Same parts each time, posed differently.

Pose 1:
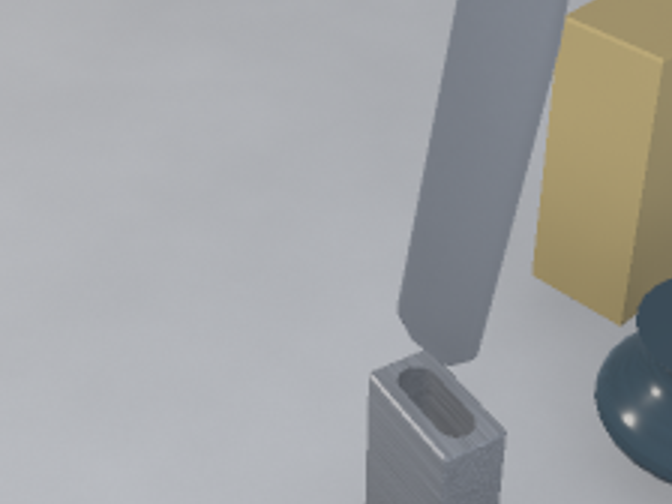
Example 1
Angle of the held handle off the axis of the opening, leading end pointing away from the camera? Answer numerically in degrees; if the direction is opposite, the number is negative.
9.1
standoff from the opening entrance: 5.8 mm

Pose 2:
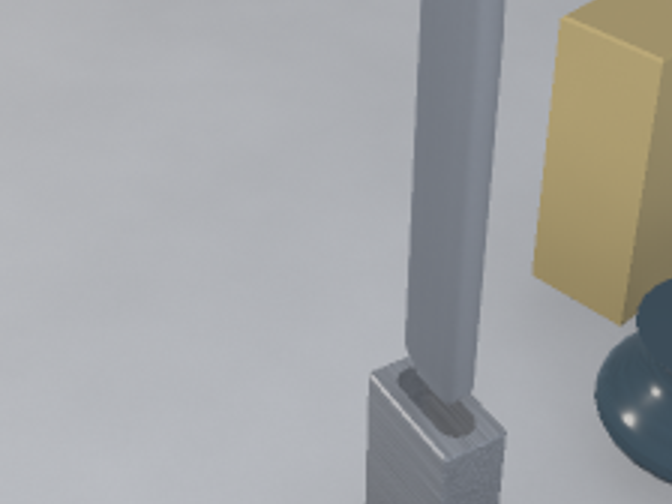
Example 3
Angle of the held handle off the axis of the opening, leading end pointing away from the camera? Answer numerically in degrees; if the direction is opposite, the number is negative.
0.0
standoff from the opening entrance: 3.2 mm

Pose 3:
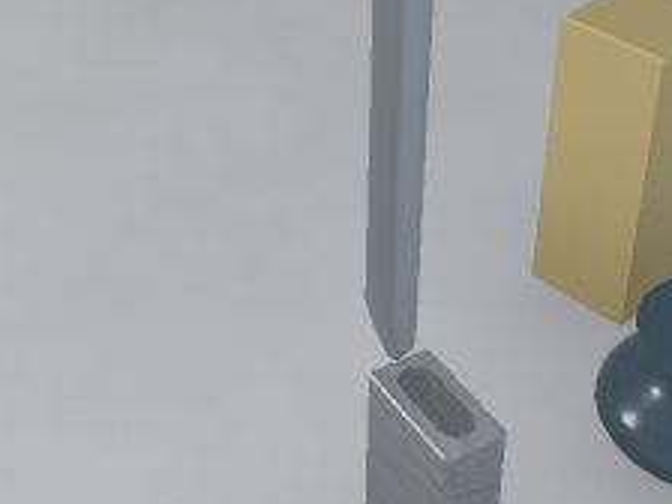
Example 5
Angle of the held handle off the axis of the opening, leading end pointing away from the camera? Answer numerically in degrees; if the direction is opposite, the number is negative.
0.0
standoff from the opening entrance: 2.6 mm

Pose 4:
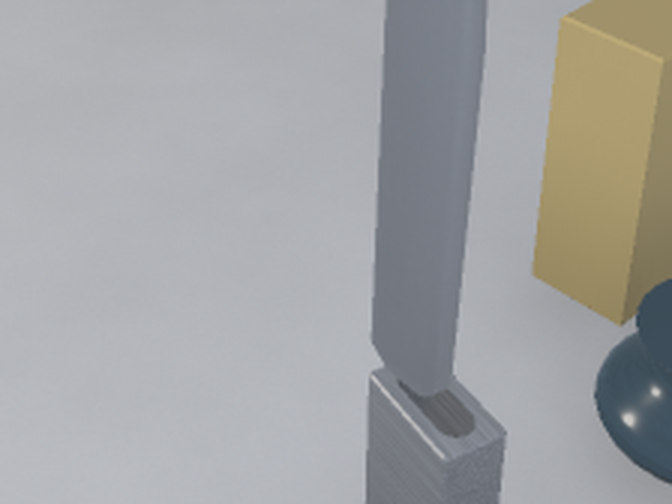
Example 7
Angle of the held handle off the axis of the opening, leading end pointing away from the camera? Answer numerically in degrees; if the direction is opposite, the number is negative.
6.6
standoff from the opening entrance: 6.7 mm

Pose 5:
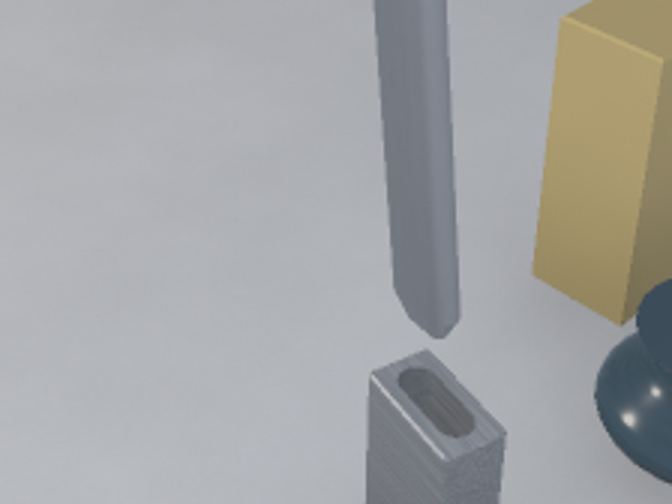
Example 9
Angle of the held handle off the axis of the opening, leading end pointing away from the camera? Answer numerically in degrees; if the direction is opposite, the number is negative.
-6.3
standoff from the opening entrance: 7.9 mm
